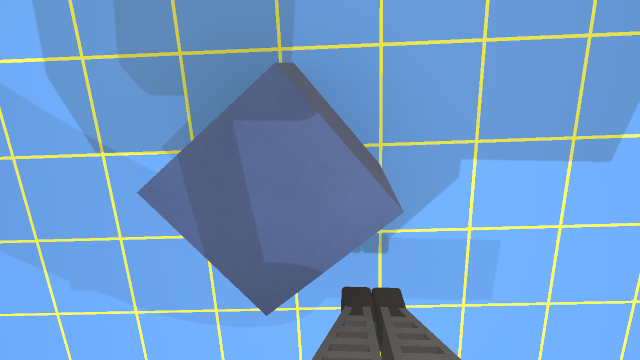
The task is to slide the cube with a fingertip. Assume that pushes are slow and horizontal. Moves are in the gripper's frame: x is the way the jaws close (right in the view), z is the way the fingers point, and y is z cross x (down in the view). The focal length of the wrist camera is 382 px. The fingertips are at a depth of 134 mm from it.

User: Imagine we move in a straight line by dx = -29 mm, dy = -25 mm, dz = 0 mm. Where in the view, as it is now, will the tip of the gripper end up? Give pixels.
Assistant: (287, 232)

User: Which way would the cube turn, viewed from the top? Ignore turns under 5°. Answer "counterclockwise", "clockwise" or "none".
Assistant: clockwise

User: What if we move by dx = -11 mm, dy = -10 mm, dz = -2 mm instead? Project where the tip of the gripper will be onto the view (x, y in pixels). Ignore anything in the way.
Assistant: (341, 277)

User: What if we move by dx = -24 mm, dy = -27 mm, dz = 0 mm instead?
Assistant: (301, 228)

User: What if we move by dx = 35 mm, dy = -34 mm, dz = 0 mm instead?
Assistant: (483, 213)

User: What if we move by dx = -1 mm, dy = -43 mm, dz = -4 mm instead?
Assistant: (374, 186)
